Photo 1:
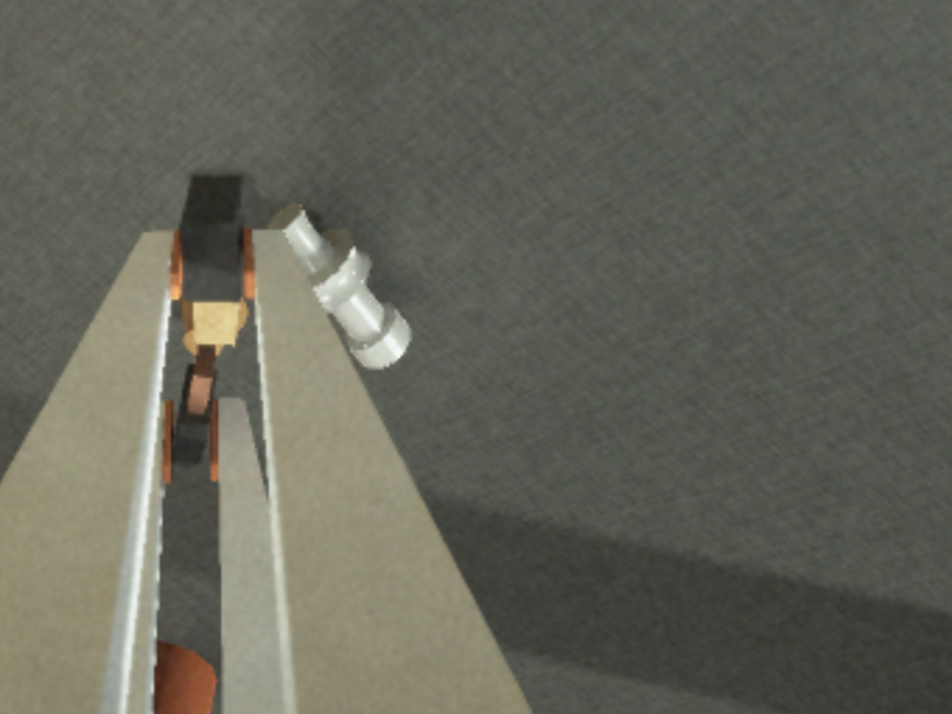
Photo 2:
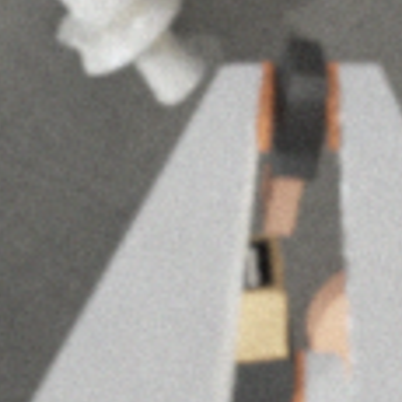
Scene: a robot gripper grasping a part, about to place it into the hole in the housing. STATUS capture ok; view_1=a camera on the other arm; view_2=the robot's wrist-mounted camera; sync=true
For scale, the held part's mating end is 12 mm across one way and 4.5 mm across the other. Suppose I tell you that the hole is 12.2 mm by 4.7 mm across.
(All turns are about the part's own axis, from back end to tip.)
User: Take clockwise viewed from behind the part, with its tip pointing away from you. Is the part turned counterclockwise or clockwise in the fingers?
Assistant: Counterclockwise
